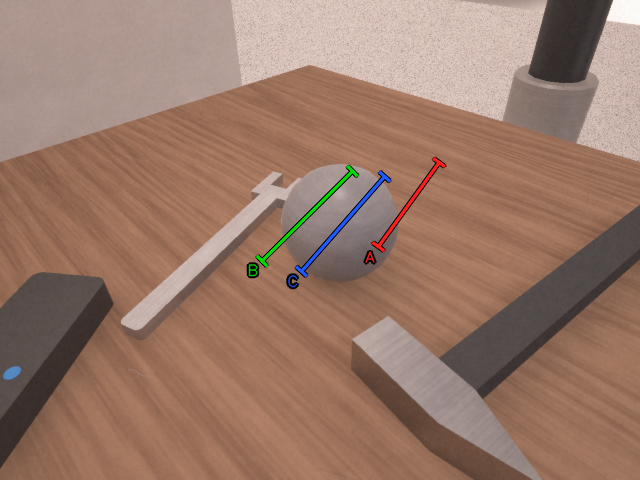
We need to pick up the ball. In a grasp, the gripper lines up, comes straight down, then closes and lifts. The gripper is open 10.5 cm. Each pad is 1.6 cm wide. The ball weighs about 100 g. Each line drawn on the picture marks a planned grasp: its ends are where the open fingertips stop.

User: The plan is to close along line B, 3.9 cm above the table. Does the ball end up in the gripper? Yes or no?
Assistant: Yes
